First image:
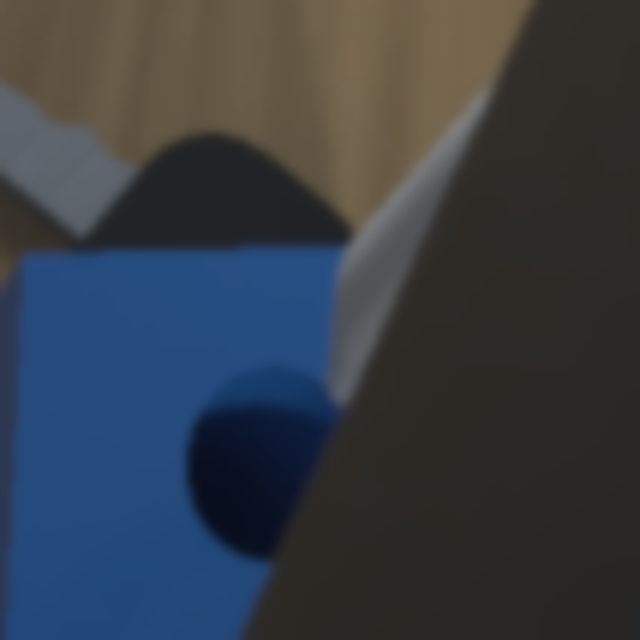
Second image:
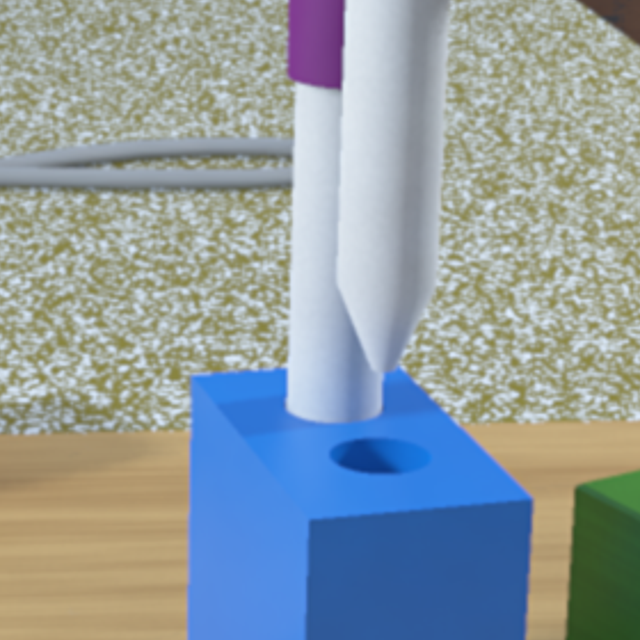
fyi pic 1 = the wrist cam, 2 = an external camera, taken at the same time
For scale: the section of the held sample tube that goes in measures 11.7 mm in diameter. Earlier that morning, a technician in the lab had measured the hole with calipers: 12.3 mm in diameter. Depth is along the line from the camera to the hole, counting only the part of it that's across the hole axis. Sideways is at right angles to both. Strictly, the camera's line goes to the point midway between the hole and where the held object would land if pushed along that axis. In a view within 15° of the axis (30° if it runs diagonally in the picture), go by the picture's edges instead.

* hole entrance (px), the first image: (273, 460)
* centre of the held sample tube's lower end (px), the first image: (347, 380)
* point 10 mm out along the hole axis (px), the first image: (340, 388)
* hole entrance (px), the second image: (380, 455)
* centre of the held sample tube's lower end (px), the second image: (383, 368)
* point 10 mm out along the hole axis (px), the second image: (383, 376)
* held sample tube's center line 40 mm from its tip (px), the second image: (396, 34)
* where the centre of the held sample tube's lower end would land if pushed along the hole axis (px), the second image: (380, 455)
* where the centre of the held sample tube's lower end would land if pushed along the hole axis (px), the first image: (273, 460)
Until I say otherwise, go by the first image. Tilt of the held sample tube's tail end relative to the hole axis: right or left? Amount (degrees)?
0°
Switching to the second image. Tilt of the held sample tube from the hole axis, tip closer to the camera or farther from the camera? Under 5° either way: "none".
none
